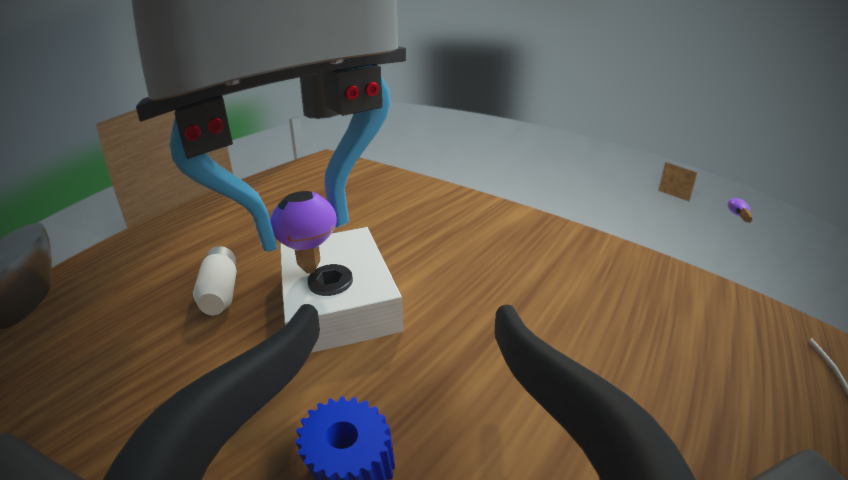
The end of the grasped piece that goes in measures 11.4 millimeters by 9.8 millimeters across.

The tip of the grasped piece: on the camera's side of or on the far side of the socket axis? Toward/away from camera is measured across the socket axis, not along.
Far side

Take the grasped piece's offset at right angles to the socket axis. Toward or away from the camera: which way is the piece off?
Away from the camera

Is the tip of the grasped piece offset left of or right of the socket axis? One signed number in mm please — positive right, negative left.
-8.3

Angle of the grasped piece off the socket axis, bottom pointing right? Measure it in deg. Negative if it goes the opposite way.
-3

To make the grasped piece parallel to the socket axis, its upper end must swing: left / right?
Left

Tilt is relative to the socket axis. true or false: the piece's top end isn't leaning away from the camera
true
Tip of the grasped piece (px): (309, 268)
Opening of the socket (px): (329, 276)
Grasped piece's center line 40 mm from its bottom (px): (300, 198)

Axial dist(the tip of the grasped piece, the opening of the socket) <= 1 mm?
Yes
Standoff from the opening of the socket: 0.8 mm
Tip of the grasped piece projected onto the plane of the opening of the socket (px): (310, 269)
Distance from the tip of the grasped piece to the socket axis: 12.0 mm
